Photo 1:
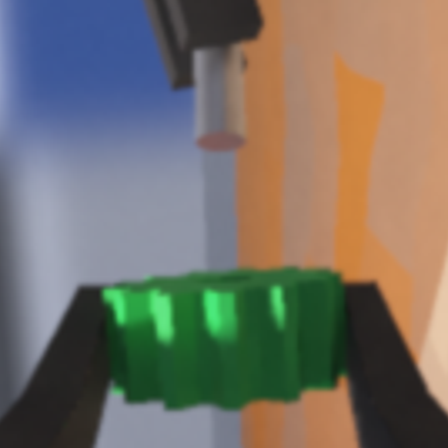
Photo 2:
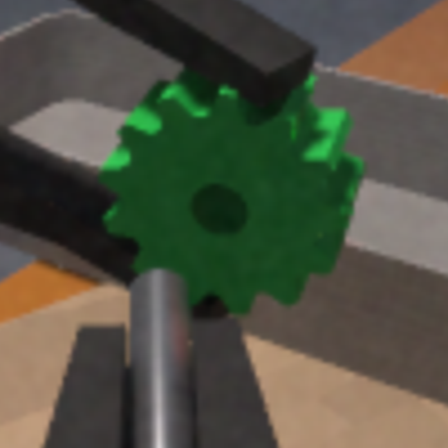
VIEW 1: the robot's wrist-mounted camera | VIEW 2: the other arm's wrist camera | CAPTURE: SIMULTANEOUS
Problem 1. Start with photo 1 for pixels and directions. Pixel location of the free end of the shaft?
(220, 142)
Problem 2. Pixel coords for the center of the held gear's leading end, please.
(223, 279)
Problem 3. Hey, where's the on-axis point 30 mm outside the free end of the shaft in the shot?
(226, 396)
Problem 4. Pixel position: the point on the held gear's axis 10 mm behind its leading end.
(228, 360)
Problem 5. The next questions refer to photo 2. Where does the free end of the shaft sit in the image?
(159, 292)
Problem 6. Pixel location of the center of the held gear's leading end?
(219, 210)
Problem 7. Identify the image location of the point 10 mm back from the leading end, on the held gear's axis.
(241, 169)
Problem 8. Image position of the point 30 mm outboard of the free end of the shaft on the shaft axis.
(155, 132)
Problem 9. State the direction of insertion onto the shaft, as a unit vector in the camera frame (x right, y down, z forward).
[-0.01, 0.57, -0.82]
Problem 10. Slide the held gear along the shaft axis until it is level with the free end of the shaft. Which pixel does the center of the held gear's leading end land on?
(227, 297)
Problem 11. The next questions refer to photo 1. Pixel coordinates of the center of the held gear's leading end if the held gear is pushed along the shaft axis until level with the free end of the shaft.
(220, 163)
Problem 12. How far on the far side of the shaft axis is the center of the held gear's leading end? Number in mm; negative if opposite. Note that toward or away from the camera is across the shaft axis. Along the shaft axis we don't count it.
7.1
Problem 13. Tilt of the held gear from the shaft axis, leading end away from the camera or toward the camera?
toward
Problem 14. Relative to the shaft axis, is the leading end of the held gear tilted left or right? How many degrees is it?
left, 3°
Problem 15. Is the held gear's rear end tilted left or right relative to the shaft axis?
right
